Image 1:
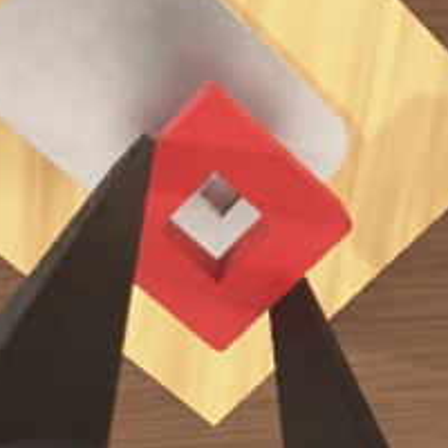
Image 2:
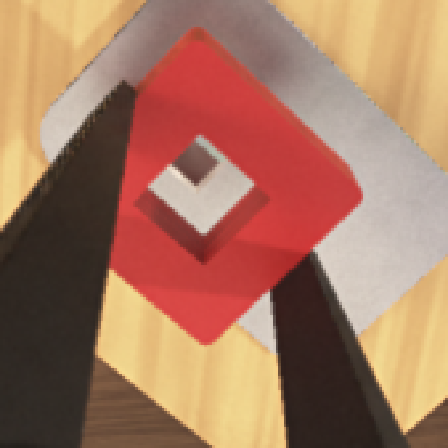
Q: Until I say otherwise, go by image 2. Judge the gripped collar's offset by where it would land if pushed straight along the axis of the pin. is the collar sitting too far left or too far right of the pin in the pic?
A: too far right
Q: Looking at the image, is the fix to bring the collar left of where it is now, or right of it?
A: The fix is to bring it left.
